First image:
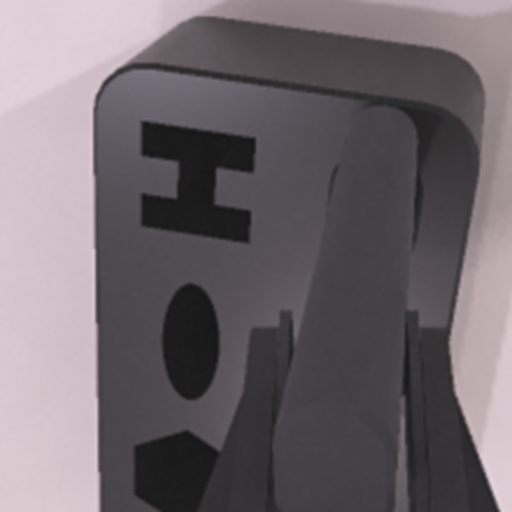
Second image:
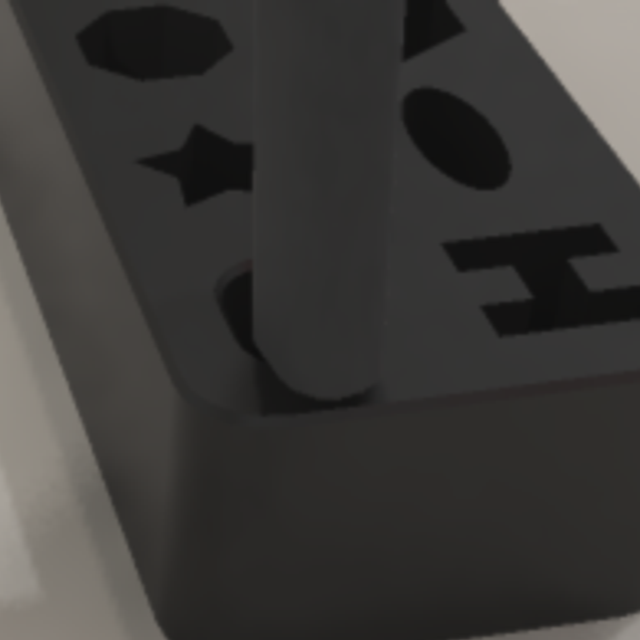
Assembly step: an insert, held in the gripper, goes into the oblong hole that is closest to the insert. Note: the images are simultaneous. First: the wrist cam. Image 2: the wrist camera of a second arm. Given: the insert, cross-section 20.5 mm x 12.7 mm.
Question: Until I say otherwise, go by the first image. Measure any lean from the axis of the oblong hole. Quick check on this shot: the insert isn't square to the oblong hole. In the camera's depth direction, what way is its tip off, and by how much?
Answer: Toward the camera, 2°

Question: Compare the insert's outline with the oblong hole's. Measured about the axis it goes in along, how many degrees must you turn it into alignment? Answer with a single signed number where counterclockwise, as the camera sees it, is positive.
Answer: -6 degrees

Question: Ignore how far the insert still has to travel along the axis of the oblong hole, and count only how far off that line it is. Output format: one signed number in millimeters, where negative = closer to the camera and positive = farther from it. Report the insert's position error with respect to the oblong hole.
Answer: -10.9

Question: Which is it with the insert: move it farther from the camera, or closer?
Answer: Move it farther from the camera, 10.9 mm.

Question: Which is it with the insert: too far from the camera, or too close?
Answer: Too close to the camera, 10.9 mm.

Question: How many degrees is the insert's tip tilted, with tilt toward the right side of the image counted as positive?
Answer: -4°

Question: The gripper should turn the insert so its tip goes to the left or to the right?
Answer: So the tip goes to the right.

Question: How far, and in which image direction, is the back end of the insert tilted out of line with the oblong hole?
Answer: 4° to the right
